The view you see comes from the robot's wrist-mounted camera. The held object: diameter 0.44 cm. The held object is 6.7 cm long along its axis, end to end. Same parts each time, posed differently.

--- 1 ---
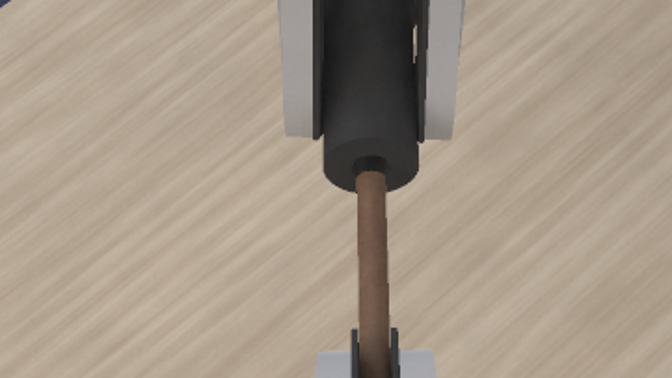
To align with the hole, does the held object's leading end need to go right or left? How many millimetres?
0.0 mm
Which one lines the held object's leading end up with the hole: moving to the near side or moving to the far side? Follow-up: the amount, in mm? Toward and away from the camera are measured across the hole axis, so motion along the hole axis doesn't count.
0.0 mm
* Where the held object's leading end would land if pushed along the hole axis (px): x=370, y=167
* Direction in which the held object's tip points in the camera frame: [-0.02, -0.92, 0.40]

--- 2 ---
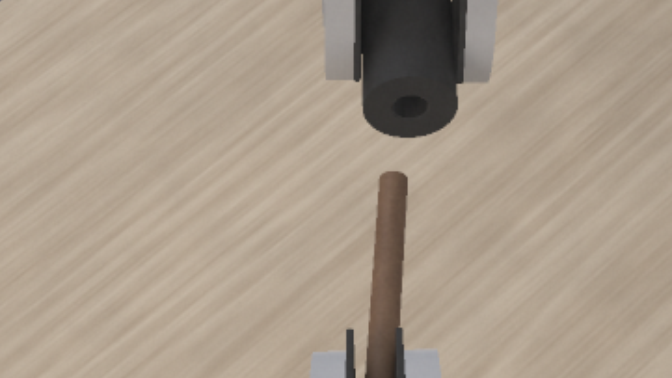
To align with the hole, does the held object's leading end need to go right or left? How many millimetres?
Right, 3.0 mm
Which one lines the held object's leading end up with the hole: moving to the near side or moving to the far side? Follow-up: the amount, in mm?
Near side, 1.6 mm
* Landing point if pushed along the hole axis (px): x=391, y=115
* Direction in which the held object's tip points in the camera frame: [0.06, -0.92, 0.40]

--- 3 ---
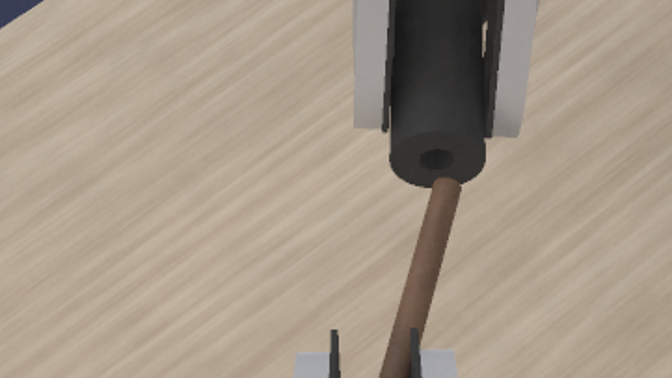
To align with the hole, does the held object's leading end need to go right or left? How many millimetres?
Left, 1.6 mm
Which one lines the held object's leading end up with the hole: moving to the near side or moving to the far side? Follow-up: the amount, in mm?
Near side, 0.2 mm
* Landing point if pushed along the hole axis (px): x=447, y=161
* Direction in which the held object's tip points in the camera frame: [0.25, -0.88, 0.40]

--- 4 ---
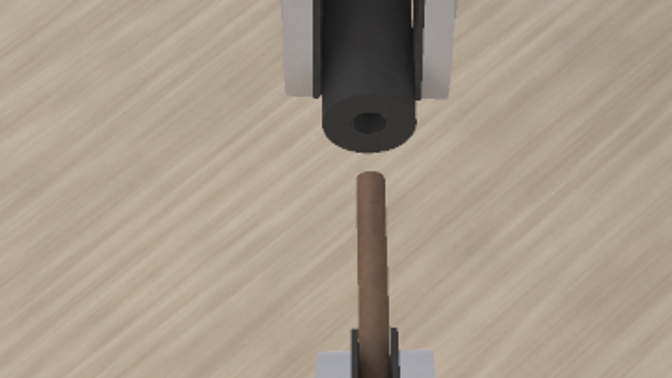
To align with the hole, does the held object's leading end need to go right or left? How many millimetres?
0.0 mm
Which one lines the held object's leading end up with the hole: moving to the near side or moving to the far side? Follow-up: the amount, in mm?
0.0 mm
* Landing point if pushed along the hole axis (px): x=369, y=125
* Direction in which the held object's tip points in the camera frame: [-0.02, -0.92, 0.40]

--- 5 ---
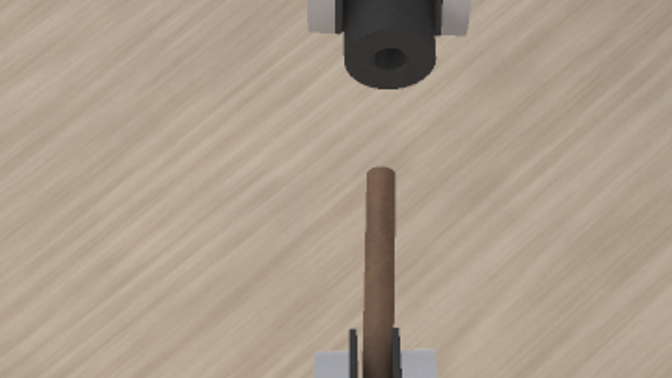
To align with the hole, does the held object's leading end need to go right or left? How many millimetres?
Right, 1.9 mm
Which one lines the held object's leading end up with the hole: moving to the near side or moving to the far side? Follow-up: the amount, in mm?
Far side, 1.6 mm
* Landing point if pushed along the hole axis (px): x=378, y=54
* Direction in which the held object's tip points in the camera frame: [0.02, -0.93, 0.35]

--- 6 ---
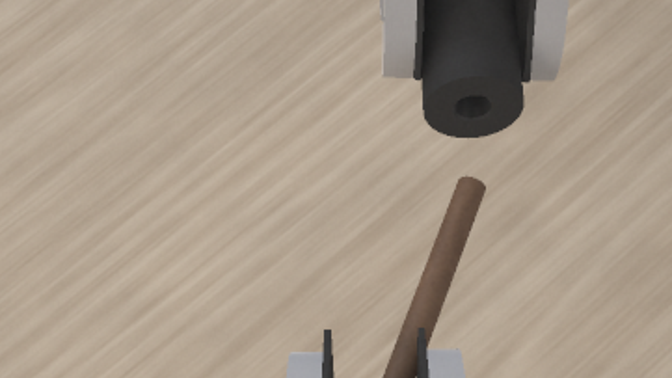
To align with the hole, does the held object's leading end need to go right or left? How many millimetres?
Right, 1.0 mm
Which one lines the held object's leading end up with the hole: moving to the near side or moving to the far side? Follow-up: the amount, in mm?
Near side, 6.4 mm
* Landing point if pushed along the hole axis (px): x=468, y=134
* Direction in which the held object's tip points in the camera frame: [0.34, -0.88, 0.34]

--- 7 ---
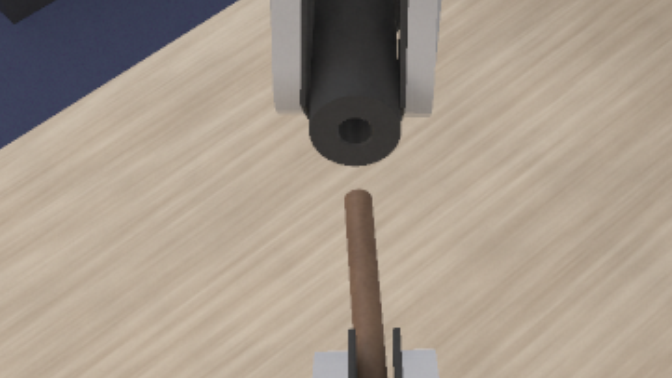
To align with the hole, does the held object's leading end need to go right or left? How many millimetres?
Left, 0.4 mm
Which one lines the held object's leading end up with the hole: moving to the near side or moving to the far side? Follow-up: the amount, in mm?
Near side, 3.8 mm
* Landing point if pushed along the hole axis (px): x=357, y=150
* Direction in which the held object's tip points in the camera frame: [-0.06, -0.84, 0.54]
